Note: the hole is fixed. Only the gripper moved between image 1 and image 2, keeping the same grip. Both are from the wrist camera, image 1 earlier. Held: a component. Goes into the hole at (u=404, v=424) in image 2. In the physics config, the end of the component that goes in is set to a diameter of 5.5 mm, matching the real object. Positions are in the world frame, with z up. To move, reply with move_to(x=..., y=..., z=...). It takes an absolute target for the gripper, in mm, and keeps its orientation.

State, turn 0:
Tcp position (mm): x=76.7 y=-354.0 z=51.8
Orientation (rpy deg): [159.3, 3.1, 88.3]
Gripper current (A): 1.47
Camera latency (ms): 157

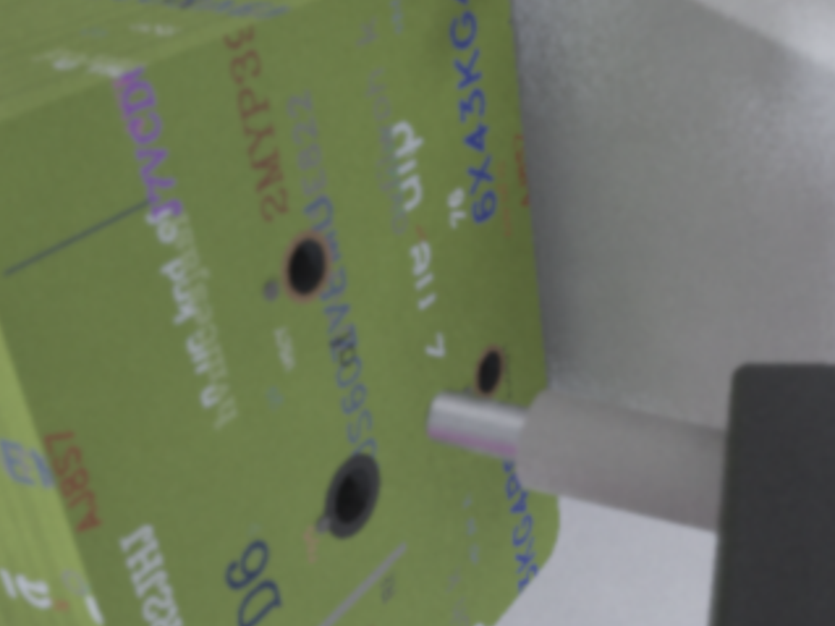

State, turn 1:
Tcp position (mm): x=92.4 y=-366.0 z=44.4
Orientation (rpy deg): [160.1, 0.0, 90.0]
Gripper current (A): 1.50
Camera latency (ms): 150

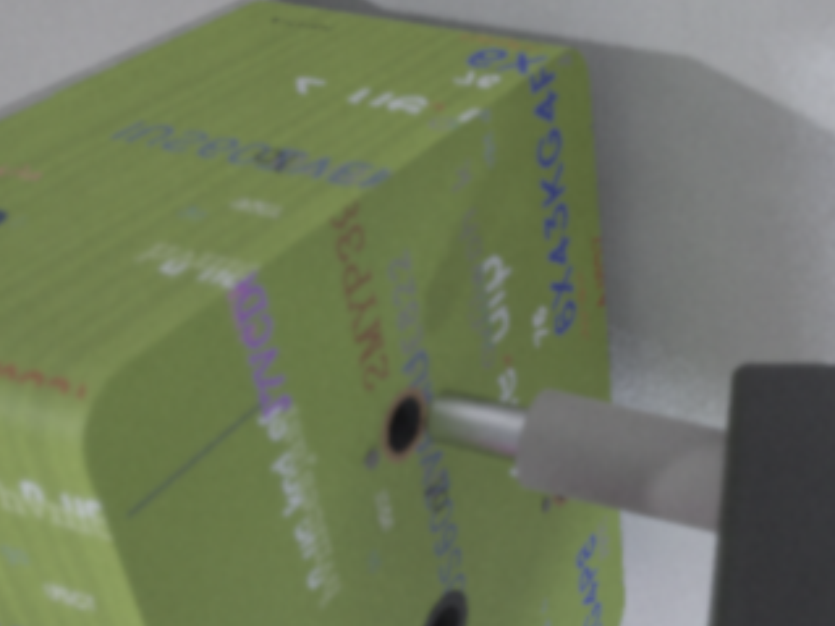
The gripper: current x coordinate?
92.4 mm

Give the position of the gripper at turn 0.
x=76.7 y=-354.0 z=51.8
